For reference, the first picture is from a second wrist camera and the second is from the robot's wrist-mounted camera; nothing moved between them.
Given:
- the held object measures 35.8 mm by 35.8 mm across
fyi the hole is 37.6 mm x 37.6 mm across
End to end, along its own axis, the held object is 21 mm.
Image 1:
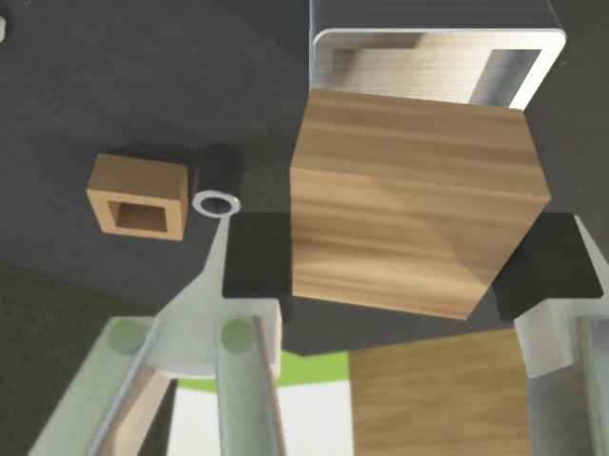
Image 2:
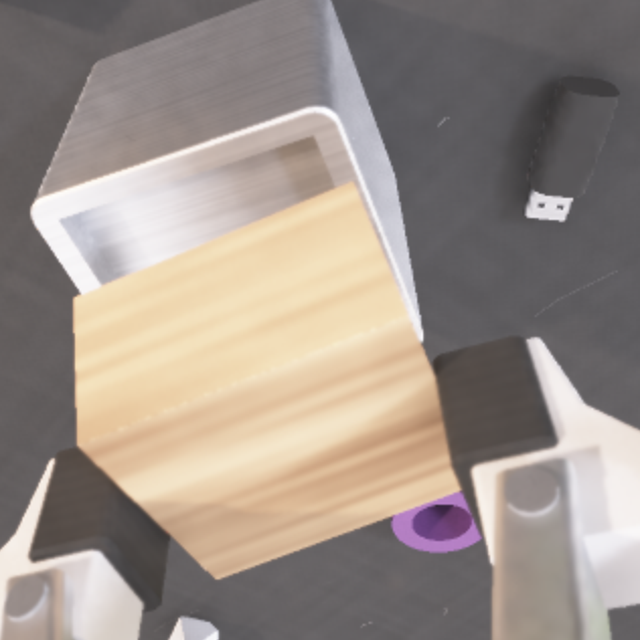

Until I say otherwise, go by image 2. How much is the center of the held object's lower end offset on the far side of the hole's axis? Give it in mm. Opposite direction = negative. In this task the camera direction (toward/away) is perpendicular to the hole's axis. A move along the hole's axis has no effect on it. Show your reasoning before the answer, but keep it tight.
Image 2: leading end at (264, 328), hole at (235, 281)
Image 1: leading end at (394, 175), hole at (413, 124)
Let g be the gap along the axis, d the offset away from image 2's camera, and s the offset to the right in image 2
s ≈ 4.4 mm
In image 2 it looks 5.8 mm out along the axis: 0.63 g + 0.77 d - 0.02 s = 5.8
In image 1 it looks 9.2 mm out along the axis: 0.74 g - 0.48 d - 0.48 s = 9.2
Solving: g = 13.2 mm, d = -3.2 mm
Answer: -3.2
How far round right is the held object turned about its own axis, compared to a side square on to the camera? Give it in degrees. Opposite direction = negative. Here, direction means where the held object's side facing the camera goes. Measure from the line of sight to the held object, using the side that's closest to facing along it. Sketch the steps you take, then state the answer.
Across its leading end, its midline runs from (141, 378) to (393, 277)
Square to the camera, that would run from (130, 361) to (397, 295)
So it's rolled about 12° left
Answer: -12
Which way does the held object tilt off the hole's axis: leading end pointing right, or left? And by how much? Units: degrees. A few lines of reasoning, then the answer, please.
Leading end at (264, 328)
20 mm back along its center line: (296, 458)
If it were straight, that would be at (259, 449)
The difference has a component of 38.0 px right
At about 8.89 px/mm, that's 38.0 / 8.89 = 4.3 mm
Its tail end leans asin(4.3 / 20) = 12° that way, so its leading end points left
Answer: Left, 12 degrees
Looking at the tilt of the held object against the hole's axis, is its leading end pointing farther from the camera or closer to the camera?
Closer
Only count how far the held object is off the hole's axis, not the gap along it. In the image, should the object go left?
Yes
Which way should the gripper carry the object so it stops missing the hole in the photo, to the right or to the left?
It should carry it to the left.
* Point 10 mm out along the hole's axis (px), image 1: (420, 159)
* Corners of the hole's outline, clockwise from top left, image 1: (333, 49), (542, 49), (468, 176), (324, 176)
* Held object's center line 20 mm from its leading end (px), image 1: (393, 252)
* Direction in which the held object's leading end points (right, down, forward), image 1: [0.15, -0.76, 0.63]
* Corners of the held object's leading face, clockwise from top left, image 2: (73, 297), (352, 180), (425, 354), (196, 443)
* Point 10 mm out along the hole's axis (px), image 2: (231, 328)
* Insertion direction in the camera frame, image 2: [0.03, -0.58, 0.81]
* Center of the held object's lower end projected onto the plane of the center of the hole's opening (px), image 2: (267, 266)
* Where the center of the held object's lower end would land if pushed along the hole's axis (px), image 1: (388, 127)
